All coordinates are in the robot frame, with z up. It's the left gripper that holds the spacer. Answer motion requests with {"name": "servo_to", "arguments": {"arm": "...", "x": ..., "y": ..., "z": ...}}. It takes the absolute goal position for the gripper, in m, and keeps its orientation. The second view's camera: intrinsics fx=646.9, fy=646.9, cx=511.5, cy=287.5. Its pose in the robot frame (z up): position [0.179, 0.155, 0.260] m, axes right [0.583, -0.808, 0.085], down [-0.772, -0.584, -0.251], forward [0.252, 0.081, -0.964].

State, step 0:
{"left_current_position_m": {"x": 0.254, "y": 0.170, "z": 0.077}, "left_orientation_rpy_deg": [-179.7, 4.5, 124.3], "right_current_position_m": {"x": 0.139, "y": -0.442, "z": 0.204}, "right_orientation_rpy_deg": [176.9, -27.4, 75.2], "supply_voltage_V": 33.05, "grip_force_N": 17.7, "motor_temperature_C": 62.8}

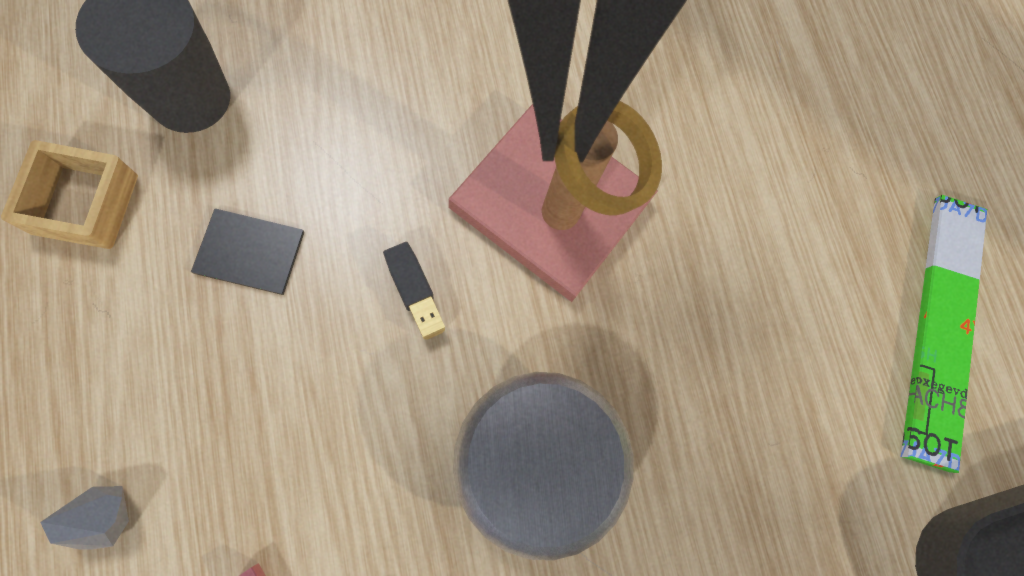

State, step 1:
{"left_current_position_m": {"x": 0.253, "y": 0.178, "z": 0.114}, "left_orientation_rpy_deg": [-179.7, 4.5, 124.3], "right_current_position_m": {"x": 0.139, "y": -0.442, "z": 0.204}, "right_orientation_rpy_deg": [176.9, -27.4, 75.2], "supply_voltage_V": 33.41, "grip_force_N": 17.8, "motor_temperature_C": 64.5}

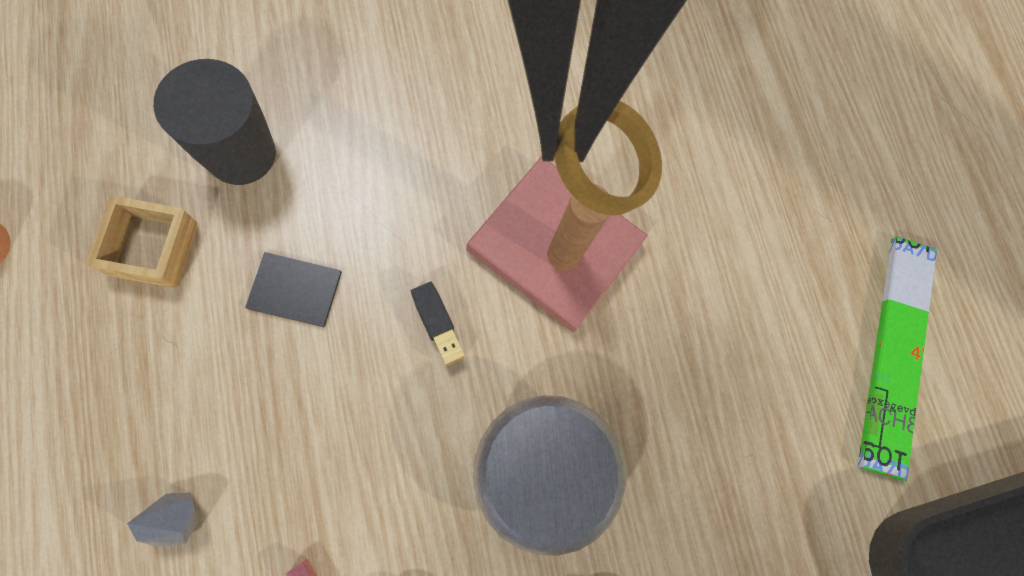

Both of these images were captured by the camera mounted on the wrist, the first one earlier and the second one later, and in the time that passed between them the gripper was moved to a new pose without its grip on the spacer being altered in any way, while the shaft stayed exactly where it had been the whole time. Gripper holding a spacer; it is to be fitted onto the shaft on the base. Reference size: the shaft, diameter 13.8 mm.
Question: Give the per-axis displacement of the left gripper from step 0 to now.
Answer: {"x": -0.001, "y": 0.008, "z": 0.037}

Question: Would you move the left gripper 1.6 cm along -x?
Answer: {"name": "servo_to", "arguments": {"arm": "left", "x": 0.237, "y": 0.178, "z": 0.114}}

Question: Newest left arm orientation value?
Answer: [-179.7, 4.5, 124.3]
